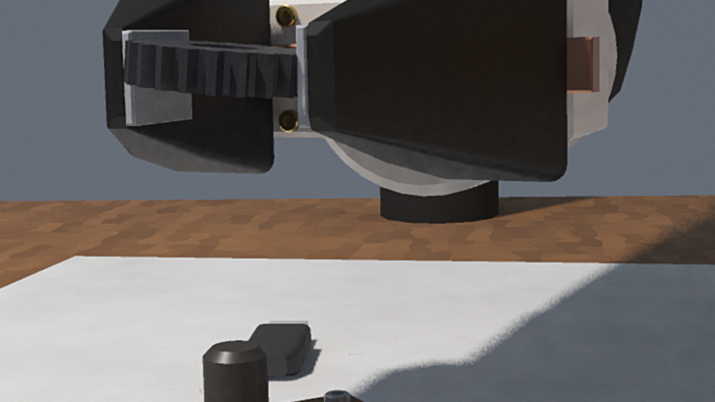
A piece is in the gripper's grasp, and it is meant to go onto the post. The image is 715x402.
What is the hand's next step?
Swing the piece's tail end 5 degrees to the left and 3 degrees further from the camera, pivoting on its lower end. Shift the piece 0.8 mm to the right. Then slide it straight on.
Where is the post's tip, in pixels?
(234, 345)
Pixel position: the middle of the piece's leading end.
(221, 87)
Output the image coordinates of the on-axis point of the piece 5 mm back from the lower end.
(222, 58)
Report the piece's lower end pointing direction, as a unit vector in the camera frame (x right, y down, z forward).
[-0.07, 0.99, 0.15]
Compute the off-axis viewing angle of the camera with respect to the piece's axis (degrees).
85 degrees
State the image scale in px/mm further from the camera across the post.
1.4
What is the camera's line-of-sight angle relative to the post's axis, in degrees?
76 degrees
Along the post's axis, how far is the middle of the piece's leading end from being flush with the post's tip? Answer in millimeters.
45.3 mm
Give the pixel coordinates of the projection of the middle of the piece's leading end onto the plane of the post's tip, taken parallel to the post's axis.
(230, 345)
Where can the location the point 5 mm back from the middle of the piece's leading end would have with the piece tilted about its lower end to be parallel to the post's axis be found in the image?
(220, 58)
